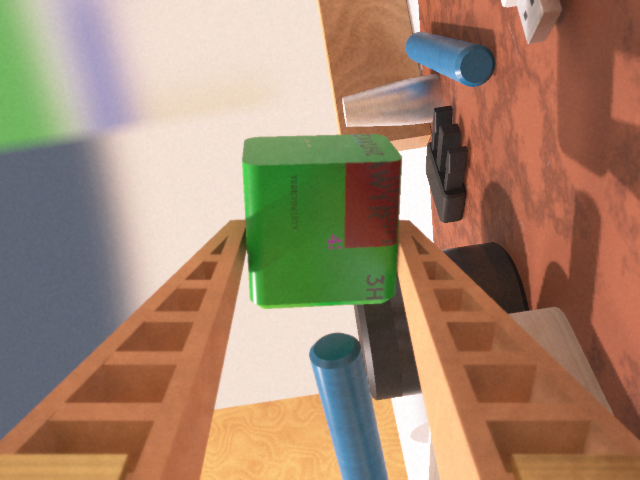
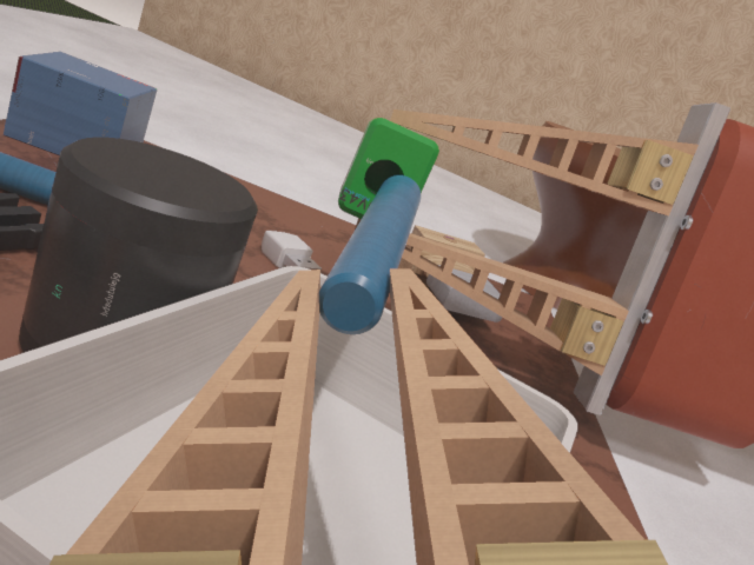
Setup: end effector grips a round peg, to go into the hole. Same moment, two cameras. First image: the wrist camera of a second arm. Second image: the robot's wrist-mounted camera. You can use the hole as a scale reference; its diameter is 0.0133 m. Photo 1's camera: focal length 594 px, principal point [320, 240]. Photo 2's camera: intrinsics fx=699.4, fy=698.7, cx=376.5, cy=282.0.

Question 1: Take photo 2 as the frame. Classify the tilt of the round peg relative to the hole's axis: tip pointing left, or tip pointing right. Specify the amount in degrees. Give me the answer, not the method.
Right, 10°

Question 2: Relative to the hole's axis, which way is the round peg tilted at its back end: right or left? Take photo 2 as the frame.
Left

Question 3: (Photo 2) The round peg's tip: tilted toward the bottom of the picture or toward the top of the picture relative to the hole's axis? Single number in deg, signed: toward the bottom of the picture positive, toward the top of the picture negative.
-8

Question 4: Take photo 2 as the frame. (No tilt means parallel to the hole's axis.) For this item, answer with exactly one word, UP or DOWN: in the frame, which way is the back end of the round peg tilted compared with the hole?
DOWN

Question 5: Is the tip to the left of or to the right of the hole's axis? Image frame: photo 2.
Right

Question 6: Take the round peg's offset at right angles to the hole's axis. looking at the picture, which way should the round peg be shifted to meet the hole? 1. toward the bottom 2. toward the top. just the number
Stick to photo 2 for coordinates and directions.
2

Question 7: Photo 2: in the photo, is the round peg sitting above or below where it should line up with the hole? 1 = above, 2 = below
2
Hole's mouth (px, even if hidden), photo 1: [325, 283]
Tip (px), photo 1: [333, 346]
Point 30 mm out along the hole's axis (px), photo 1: [325, 384]
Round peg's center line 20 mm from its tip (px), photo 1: [347, 403]
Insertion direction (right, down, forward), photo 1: [0.00, -0.92, -0.39]
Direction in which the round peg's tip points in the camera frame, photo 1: [-0.19, -0.85, -0.49]
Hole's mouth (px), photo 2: [384, 179]
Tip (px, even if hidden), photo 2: [400, 195]
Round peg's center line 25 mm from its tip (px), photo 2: [390, 216]
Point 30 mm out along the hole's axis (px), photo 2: [388, 187]
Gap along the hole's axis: 14.7 mm
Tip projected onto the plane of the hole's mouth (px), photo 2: [397, 190]
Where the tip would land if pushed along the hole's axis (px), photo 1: [334, 293]
